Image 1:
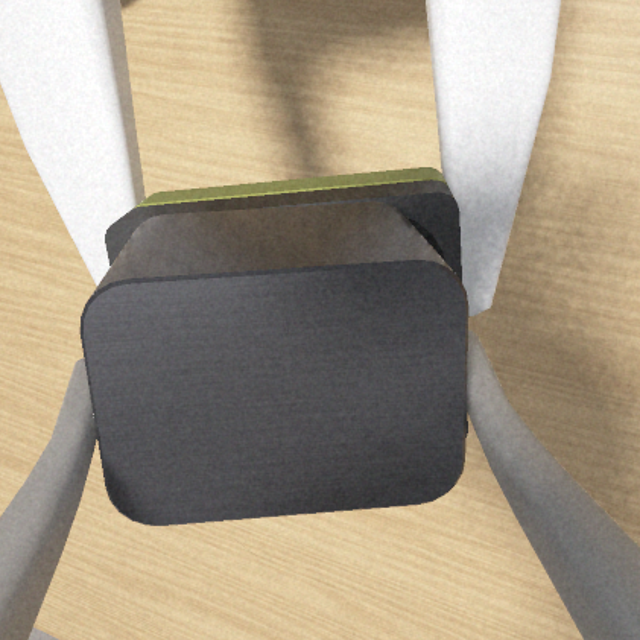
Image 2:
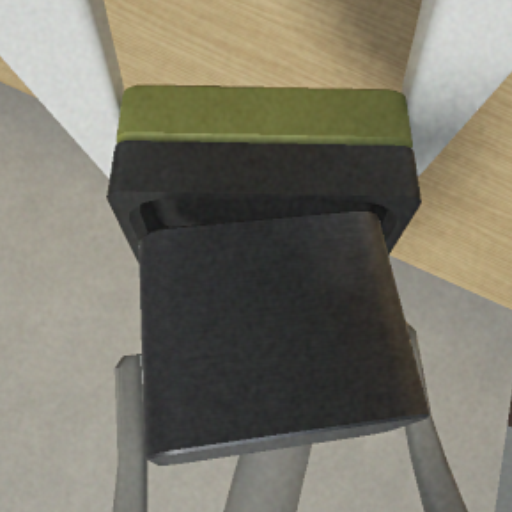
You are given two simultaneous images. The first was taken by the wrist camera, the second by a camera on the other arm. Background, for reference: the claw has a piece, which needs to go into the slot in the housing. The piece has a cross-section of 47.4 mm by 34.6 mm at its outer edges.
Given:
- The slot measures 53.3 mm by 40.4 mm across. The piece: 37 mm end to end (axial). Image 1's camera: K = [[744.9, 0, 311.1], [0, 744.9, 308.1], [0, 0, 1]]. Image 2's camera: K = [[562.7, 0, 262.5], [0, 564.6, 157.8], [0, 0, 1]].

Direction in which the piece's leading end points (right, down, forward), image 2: [-0.14, -0.86, 0.49]
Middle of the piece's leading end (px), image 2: [257, 251]
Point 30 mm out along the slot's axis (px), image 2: [261, 379]

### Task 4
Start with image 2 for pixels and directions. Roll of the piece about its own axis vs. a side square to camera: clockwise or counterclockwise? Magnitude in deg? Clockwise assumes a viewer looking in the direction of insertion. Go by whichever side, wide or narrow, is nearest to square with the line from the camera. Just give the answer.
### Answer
Clockwise, 7.1°

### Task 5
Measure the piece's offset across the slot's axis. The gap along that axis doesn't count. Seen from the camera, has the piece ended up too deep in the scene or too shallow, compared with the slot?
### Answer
Too shallow

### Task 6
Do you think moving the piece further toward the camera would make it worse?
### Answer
Yes
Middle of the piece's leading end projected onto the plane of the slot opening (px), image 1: [279, 295]
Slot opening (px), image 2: [262, 241]

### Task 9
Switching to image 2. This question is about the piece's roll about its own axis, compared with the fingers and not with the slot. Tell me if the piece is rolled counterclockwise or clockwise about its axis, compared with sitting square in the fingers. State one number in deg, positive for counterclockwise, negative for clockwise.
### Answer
0.0
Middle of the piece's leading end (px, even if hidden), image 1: [275, 306]

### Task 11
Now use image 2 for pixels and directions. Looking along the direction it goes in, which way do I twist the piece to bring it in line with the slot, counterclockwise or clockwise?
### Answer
Twist it 3.3° counterclockwise.

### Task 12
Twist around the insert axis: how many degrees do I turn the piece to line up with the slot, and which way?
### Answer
3.3°, counterclockwise
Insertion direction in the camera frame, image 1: [0.07, -0.35, 0.93]
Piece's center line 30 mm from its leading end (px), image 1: [280, 378]
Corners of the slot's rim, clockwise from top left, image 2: [131, 201], [397, 206], [361, 271], [158, 268]
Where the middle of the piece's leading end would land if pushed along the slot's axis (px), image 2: [257, 226]
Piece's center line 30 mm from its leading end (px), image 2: [278, 403]

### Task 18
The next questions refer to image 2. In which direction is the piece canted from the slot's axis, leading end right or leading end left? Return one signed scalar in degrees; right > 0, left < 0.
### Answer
-8.1

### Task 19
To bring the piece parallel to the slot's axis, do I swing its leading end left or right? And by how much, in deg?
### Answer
Right, 8.1°
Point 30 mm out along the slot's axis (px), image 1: [271, 418]
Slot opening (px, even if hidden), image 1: [291, 339]

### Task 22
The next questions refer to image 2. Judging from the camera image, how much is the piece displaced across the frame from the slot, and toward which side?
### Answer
1.0 mm toward the left

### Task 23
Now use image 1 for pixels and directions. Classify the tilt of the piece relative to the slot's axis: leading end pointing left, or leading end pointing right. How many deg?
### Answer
Left, 7.4°

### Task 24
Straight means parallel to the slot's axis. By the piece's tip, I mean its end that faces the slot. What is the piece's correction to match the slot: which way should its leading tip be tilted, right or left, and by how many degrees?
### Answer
Right, 7.4 degrees
